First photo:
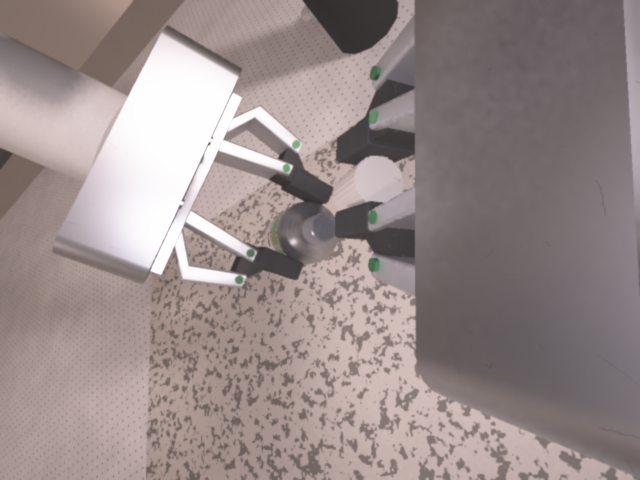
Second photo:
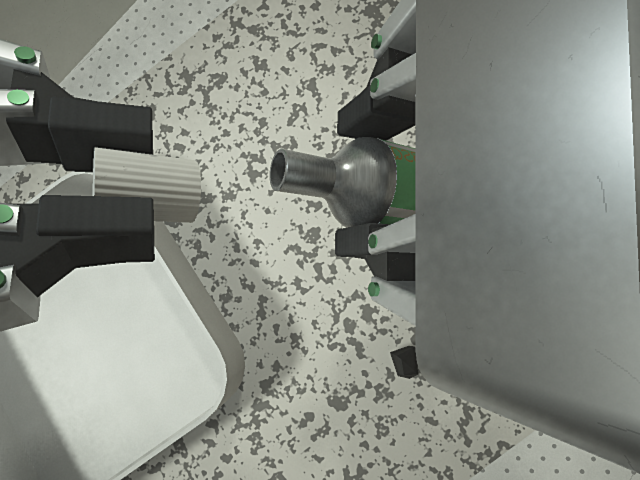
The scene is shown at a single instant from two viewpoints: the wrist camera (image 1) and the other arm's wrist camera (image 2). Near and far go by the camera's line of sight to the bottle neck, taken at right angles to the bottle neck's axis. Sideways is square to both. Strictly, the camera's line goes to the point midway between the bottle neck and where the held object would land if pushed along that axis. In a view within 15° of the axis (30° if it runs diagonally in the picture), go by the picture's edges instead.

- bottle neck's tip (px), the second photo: (277, 169)
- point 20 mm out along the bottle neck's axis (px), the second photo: (221, 160)
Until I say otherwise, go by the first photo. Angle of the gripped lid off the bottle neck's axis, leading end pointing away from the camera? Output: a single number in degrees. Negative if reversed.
-1
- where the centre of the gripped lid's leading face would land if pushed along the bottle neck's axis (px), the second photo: (275, 202)
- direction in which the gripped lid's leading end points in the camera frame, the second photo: [0.85, 0.02, 0.53]
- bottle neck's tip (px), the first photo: (325, 226)
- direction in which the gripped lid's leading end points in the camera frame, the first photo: [-0.26, 0.11, 0.96]
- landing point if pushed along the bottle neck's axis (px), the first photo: (334, 206)
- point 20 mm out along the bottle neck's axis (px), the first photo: (337, 222)
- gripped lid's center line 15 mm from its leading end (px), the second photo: (140, 187)
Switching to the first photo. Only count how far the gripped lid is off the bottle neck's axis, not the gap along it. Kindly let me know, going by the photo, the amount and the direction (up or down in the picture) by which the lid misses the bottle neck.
Up, 7 mm
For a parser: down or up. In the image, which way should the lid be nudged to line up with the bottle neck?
down
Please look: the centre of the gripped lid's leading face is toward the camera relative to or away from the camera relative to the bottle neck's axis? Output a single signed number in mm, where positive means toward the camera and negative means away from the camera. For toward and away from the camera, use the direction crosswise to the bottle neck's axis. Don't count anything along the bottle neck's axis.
-9
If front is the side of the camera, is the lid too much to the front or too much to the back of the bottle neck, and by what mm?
Too much to the back, 9 mm.
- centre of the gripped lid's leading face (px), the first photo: (354, 196)
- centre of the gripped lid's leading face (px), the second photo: (192, 191)
